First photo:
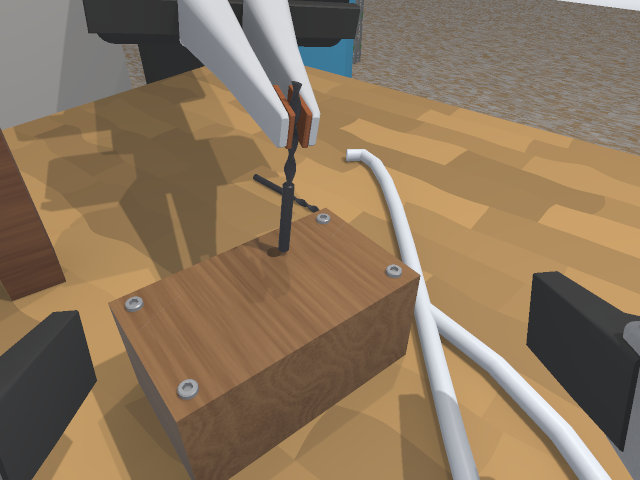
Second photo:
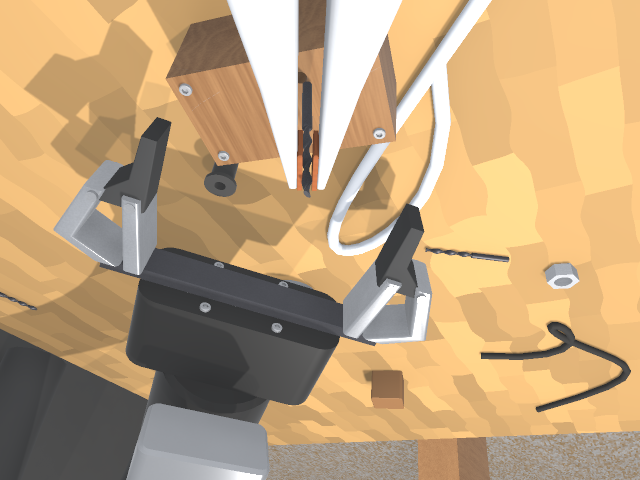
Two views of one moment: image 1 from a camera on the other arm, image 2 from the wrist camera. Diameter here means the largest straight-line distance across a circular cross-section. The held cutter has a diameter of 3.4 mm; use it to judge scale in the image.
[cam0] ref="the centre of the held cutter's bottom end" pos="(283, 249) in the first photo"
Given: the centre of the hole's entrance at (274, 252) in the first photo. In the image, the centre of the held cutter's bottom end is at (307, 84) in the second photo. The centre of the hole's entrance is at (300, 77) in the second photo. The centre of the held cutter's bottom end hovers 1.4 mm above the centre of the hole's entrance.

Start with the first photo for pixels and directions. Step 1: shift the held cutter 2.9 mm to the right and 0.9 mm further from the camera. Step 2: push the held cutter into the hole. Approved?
No. That move goes the wrong way. Swing the held cutter's tail end 6° to the left and 2° nearer to the camera, pivoting on its leading end. Move the held cutter 2.9 mm to the left and 0.9 mm further from the camera. Then guide it straight in.
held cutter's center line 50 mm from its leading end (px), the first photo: (296, 87)
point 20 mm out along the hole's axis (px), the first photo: (270, 197)
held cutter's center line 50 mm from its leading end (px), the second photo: (307, 191)
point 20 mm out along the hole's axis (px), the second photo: (292, 115)
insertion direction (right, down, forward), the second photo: [0.10, -0.80, 0.59]
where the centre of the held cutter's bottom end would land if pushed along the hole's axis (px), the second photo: (307, 82)
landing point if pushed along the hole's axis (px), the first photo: (283, 253)
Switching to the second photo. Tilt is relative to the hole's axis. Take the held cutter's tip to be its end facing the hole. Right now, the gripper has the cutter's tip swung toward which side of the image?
Left
